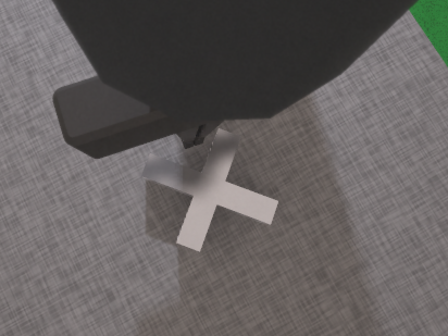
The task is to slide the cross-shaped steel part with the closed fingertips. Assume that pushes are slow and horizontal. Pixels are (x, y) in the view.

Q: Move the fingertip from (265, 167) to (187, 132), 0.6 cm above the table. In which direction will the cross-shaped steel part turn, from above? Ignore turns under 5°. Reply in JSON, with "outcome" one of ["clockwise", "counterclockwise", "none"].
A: {"outcome": "counterclockwise"}
